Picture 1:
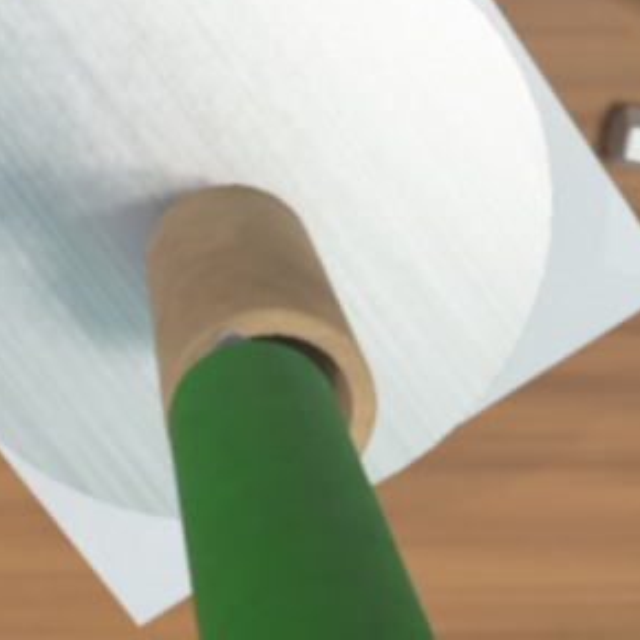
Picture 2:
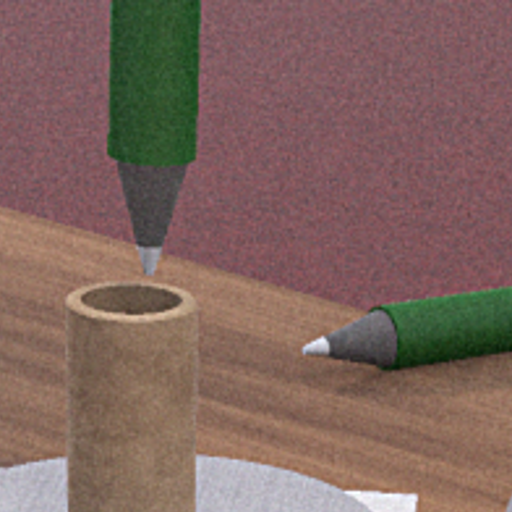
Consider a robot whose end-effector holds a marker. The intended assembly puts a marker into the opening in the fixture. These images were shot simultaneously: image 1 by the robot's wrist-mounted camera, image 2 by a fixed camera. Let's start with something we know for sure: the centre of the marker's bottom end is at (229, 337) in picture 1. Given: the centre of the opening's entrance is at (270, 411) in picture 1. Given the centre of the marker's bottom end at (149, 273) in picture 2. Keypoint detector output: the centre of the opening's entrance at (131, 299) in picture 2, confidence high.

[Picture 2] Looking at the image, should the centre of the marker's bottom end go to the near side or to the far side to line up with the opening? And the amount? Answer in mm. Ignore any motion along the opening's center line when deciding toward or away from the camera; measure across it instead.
9 mm to the near side
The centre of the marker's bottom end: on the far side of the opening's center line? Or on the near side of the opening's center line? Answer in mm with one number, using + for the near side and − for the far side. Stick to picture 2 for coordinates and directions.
-9
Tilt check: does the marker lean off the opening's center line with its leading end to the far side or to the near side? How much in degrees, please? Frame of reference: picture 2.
1 degree to the near side
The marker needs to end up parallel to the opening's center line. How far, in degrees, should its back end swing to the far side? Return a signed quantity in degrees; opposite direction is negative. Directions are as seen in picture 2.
-1
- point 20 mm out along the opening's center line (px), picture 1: (300, 515)
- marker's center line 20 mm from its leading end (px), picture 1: (253, 427)
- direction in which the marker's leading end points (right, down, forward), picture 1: [0.00, -0.22, 0.98]
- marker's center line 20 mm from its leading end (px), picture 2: (152, 148)
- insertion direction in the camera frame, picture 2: [-0.06, 0.92, 0.39]
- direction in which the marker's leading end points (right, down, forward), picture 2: [-0.08, 0.93, 0.37]
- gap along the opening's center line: 2 mm
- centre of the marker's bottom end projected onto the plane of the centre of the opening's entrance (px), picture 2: (148, 283)
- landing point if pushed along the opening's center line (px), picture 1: (227, 330)
